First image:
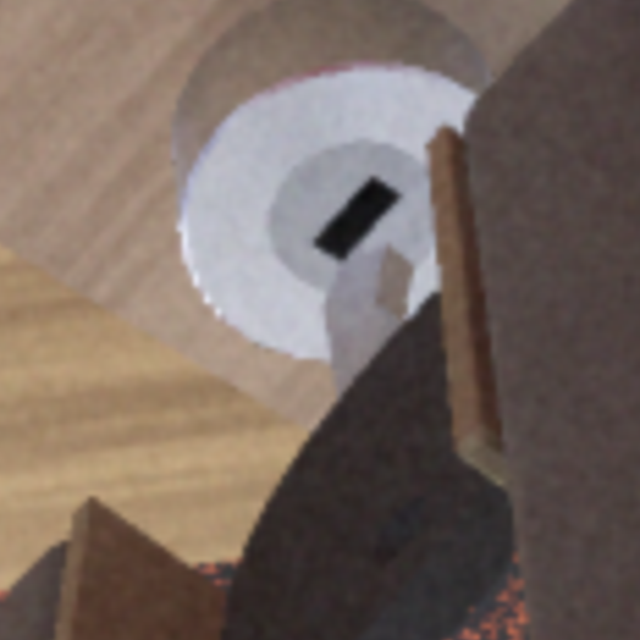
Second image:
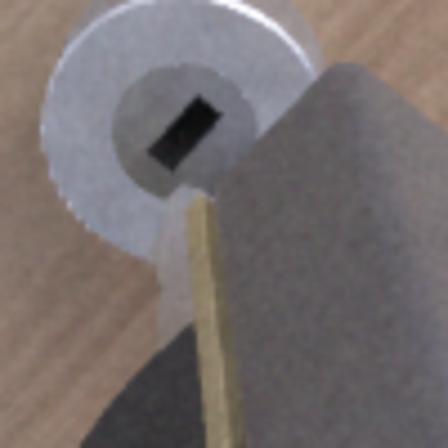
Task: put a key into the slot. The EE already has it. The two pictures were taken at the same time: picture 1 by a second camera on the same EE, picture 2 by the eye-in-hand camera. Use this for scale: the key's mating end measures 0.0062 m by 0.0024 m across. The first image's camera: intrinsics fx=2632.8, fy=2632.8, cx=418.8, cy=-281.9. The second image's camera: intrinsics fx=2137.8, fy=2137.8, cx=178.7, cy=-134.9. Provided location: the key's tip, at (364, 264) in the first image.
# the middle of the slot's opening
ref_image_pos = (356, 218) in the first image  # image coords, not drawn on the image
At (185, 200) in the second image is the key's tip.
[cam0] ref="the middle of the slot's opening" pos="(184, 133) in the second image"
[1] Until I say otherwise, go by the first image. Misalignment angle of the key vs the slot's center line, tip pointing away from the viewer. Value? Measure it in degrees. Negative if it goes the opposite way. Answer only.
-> 14

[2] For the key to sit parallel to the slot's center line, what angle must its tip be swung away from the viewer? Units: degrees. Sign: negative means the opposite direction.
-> -14

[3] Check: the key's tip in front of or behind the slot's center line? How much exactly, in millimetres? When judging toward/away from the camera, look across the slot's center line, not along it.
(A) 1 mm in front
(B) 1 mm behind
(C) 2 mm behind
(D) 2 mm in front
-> D

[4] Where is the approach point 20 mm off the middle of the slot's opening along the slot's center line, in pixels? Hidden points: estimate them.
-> (396, 395)

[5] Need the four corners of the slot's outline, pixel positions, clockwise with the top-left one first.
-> (371, 174), (403, 194), (341, 263), (309, 242)

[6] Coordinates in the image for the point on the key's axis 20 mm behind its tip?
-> (389, 383)

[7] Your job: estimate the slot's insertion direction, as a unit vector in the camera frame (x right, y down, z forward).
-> [-0.15, -0.37, 0.92]

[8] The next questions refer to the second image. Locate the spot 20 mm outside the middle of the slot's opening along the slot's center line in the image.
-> (167, 221)

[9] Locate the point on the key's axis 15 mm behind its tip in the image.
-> (183, 318)

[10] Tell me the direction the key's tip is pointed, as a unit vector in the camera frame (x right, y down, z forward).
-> [0.01, -0.43, 0.90]

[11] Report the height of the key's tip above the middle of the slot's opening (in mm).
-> 9

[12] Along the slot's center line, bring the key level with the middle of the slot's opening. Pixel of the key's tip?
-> (192, 161)

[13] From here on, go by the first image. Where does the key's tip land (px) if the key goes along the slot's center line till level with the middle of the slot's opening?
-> (347, 189)
